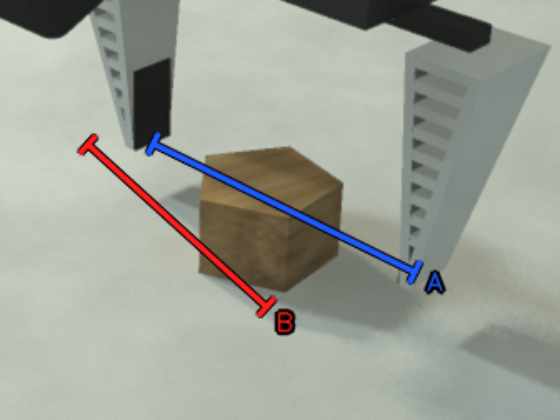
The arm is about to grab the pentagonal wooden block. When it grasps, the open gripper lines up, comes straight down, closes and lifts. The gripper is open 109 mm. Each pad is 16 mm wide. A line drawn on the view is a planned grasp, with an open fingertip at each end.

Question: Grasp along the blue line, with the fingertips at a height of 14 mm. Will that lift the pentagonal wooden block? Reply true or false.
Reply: true
